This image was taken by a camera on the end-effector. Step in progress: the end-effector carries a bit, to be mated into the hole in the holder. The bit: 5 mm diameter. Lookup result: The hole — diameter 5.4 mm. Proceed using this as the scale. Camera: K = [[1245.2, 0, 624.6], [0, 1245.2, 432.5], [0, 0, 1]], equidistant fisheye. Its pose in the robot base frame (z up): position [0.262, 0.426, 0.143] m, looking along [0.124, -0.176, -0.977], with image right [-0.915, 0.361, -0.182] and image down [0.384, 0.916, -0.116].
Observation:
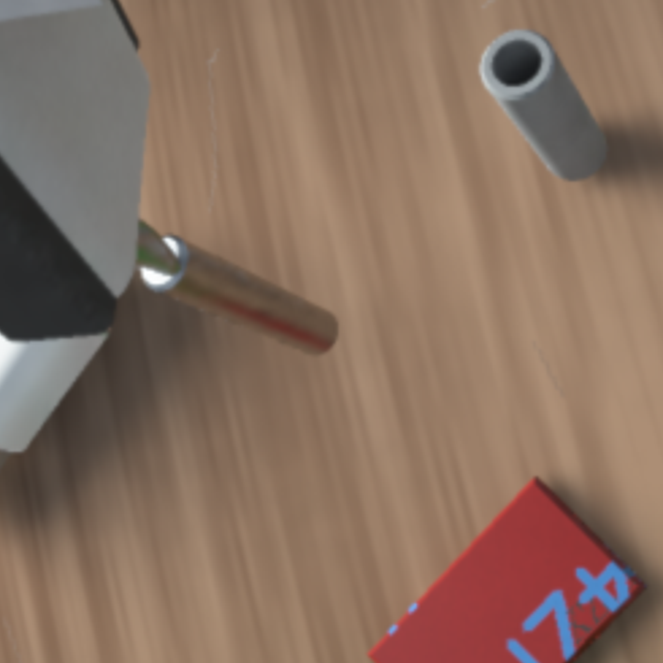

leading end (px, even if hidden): [319, 333]
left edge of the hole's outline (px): [491, 65]

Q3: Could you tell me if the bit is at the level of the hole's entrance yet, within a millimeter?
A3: yes
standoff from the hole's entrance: 0 mm
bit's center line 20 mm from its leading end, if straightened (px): [227, 290]
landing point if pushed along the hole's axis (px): [321, 333]

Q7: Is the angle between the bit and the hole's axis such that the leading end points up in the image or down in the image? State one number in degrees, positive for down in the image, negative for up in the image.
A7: 2

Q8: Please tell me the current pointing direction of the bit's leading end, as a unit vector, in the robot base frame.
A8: [-0.07, 0.07, -0.99]

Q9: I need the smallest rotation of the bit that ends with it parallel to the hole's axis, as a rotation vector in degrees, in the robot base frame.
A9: [-4, -4, 0]

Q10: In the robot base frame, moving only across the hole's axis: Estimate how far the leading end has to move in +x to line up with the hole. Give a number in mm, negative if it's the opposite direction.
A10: -29

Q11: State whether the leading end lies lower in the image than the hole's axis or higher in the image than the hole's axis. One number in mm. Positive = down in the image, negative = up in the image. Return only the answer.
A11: 28

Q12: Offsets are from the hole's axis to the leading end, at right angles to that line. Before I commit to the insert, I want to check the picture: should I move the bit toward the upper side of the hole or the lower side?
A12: Move it toward the upper side in the picture.
